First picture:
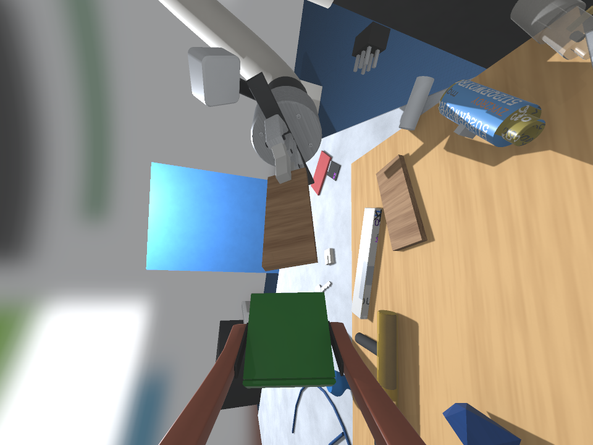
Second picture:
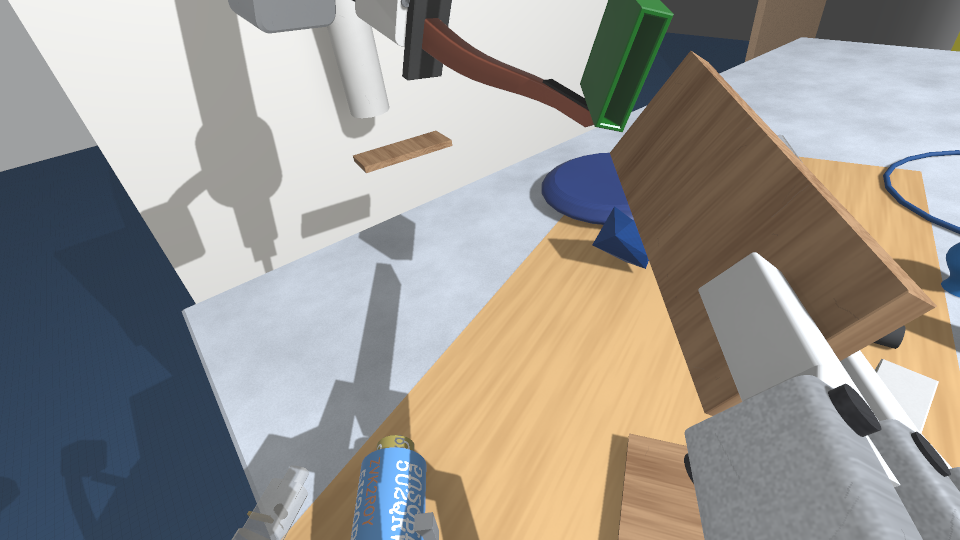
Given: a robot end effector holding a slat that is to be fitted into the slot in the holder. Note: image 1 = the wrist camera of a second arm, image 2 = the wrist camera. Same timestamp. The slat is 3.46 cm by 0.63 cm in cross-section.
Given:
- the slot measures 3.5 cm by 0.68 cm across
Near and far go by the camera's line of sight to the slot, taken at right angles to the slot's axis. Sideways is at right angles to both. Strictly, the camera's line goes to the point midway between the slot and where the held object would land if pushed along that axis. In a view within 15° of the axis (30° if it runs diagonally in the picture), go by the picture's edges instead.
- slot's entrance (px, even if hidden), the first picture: [287, 296]
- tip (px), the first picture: [289, 264]
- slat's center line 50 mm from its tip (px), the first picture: [288, 207]
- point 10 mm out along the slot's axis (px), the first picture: [287, 279]
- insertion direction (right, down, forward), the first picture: [0.02, 0.75, -0.66]
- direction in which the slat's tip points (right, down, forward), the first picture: [0.02, 0.75, -0.66]
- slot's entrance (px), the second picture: [631, 75]
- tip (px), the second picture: [655, 110]
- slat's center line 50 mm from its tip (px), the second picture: [714, 211]
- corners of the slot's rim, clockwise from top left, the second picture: [644, 14], [665, 19], [620, 127], [601, 123]
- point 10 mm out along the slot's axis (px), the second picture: [638, 87]
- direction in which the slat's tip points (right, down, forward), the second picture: [0.01, -0.68, 0.73]
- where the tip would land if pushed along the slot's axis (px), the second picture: [638, 82]
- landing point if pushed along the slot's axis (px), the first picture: [290, 298]

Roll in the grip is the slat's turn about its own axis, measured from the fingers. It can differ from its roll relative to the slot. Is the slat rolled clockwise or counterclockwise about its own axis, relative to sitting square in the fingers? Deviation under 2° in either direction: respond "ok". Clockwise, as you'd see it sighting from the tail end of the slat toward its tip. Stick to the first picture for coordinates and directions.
counterclockwise

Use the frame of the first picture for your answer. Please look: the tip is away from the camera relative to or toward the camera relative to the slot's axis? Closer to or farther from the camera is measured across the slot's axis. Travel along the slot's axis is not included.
away

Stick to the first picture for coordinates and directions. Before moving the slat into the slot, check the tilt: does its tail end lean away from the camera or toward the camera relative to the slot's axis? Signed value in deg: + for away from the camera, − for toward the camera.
0

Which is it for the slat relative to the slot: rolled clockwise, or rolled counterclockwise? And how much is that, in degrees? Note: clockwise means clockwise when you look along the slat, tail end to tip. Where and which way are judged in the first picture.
clockwise, 16°
